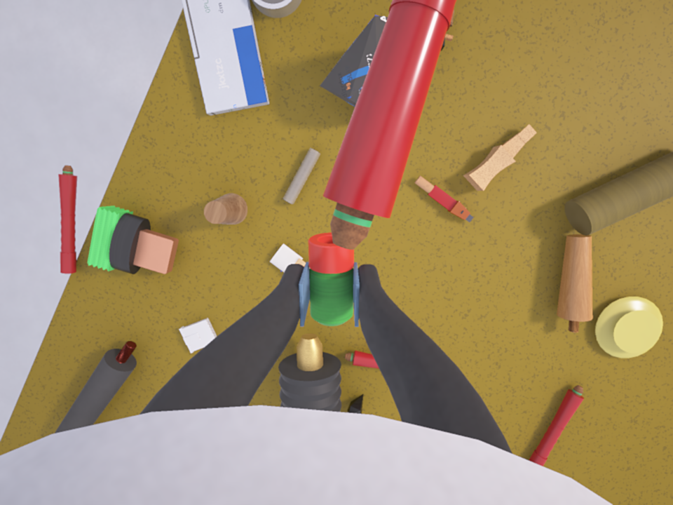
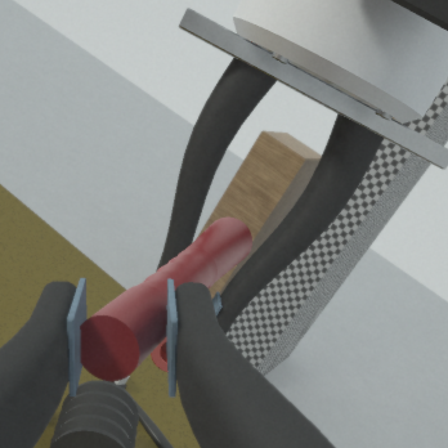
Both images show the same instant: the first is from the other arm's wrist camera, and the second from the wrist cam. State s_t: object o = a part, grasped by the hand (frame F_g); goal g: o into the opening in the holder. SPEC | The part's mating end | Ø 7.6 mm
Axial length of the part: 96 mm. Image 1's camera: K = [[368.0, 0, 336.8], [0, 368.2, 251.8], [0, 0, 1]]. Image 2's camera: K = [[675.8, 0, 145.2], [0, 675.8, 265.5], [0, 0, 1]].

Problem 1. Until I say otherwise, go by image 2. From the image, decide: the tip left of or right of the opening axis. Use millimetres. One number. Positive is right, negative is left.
27.6
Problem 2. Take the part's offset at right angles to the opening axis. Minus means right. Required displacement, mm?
27.6 mm
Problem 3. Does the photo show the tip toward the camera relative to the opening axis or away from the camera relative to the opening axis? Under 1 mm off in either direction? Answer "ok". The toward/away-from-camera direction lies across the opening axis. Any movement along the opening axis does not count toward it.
Toward
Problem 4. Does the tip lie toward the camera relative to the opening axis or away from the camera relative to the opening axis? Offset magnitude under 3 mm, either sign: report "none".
Toward
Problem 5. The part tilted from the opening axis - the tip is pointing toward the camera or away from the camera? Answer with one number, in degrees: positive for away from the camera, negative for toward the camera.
5
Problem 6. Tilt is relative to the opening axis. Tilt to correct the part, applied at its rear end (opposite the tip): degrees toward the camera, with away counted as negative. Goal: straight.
-5°
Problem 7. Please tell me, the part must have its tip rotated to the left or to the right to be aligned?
To the left.
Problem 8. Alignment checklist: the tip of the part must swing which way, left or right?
left
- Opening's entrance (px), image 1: (331, 239)
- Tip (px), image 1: (343, 245)
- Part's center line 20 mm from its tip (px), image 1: (376, 146)
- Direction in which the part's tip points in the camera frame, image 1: [-0.31, 0.93, 0.19]
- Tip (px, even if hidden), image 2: (235, 234)
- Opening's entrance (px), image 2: (173, 352)
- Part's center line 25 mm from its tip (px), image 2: (213, 253)
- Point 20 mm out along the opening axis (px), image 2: (175, 377)
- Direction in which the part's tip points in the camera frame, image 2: [0.35, -0.24, 0.91]
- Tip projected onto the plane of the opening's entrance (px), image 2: (229, 225)
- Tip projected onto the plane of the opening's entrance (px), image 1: (343, 309)
